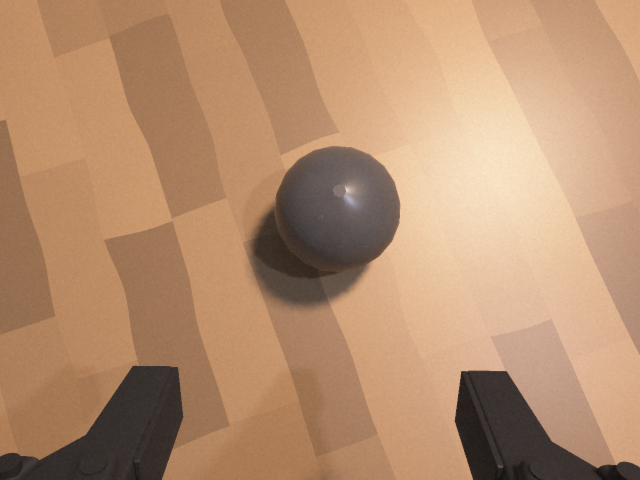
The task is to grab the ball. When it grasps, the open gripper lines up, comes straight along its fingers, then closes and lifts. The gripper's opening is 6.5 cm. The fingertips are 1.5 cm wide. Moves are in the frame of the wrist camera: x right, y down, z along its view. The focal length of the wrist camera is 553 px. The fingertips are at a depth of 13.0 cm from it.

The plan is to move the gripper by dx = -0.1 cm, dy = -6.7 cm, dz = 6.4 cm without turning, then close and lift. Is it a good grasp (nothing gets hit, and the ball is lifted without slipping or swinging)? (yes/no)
no

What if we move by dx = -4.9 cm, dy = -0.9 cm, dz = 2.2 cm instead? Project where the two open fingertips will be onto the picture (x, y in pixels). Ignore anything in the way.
[23, 336] and [259, 339]

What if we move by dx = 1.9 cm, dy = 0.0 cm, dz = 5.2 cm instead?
[278, 348] and [476, 351]

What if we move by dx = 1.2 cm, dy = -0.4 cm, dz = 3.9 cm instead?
[252, 343] and [464, 346]

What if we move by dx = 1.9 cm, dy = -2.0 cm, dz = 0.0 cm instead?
[260, 308] and [536, 312]
